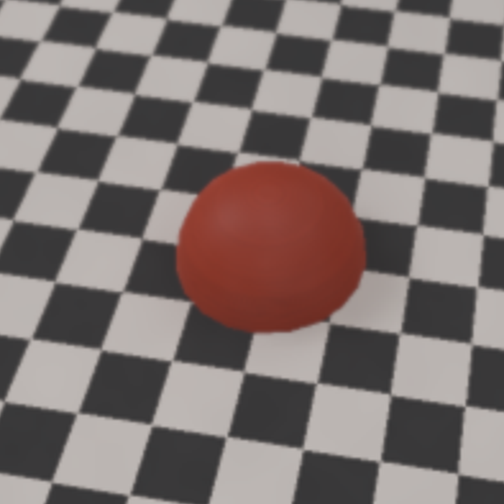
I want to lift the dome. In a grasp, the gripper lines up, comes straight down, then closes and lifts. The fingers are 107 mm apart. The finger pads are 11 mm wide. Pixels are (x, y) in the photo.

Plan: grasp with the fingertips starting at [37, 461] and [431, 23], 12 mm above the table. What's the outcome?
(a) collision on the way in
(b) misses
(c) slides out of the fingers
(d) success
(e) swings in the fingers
c
